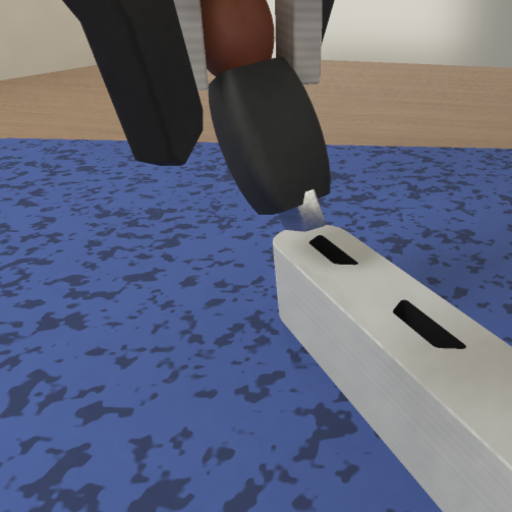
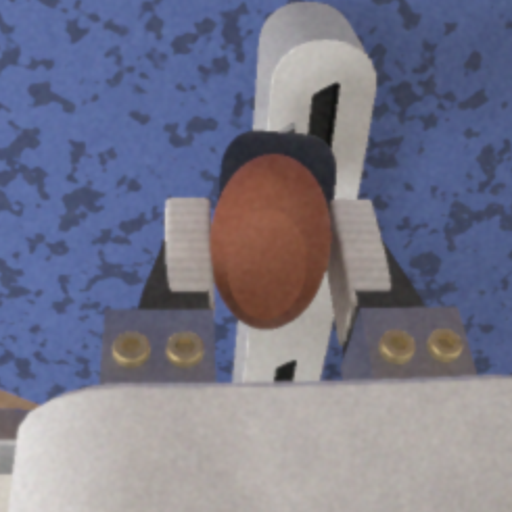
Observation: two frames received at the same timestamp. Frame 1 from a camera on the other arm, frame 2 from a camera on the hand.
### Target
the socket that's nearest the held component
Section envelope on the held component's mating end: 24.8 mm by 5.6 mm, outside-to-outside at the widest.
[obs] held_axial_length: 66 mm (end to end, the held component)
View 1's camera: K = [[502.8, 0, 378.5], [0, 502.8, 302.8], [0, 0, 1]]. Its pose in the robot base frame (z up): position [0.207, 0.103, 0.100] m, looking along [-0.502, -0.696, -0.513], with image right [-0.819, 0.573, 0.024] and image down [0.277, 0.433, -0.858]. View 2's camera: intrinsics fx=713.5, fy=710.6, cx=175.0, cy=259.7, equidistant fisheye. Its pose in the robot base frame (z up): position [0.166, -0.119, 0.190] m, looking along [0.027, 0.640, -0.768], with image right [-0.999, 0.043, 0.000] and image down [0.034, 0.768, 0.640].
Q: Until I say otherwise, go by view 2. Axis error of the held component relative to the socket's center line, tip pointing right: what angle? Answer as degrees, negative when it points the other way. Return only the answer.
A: +3

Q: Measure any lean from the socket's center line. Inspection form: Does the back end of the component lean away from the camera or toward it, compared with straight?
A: The back end leans 21° toward the camera.

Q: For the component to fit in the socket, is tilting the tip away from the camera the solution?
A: No

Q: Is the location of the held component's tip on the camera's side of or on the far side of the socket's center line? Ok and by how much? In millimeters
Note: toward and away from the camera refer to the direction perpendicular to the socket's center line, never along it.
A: far side, 1.3 mm

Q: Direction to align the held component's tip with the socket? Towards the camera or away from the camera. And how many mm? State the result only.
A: towards, 1.3 mm
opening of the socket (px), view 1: (330, 250)
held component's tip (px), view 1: (302, 227)
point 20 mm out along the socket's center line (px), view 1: (328, 191)
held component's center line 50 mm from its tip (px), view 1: (236, 47)
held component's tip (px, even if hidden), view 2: (281, 169)
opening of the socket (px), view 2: (321, 127)
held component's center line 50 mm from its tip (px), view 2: (271, 233)
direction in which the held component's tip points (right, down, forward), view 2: [0.17, -0.36, 0.92]
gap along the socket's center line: 12.4 mm
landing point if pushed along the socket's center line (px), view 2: (275, 144)
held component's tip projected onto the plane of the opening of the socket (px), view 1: (304, 265)

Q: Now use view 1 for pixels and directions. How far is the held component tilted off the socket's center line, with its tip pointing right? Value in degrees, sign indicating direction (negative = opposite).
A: +17
